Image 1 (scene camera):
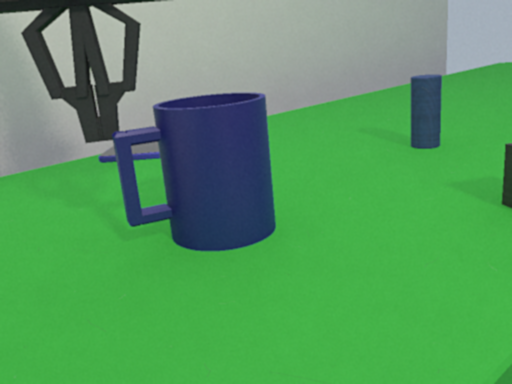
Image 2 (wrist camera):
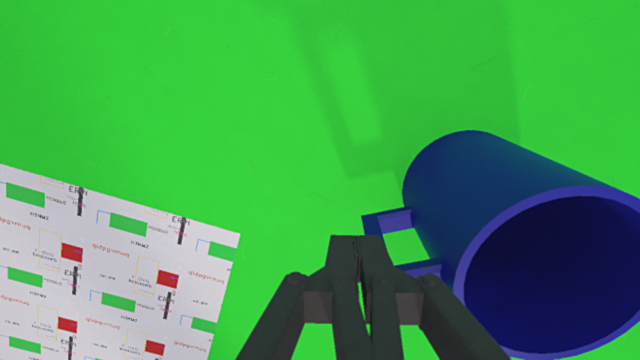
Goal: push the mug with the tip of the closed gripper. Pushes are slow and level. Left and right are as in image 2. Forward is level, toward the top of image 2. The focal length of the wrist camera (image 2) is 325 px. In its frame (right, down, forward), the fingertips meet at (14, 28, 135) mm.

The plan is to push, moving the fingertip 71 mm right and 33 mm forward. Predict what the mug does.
It slides, and turns clockwise by about 40° (seen from above).

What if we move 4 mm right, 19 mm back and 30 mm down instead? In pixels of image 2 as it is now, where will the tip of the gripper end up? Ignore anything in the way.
(357, 249)

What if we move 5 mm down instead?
(354, 241)

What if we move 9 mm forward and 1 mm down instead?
(355, 227)

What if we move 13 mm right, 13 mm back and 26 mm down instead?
(376, 242)

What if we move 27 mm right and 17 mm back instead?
(417, 283)

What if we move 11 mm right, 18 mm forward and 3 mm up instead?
(386, 211)

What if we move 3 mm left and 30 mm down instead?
(344, 215)

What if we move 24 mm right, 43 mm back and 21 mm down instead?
(395, 299)
